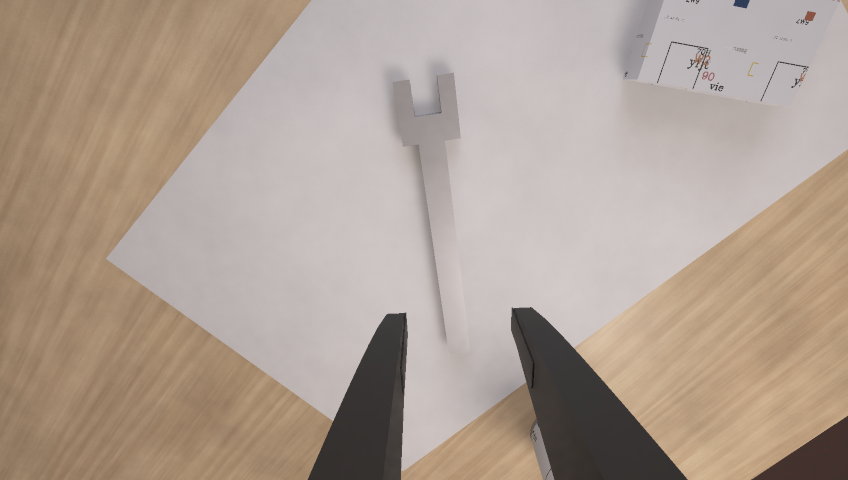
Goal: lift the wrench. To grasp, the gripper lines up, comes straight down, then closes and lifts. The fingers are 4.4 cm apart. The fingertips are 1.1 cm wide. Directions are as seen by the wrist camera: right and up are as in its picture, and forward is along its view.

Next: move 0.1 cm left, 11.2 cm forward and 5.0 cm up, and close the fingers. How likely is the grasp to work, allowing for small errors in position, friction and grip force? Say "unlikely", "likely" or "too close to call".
too close to call
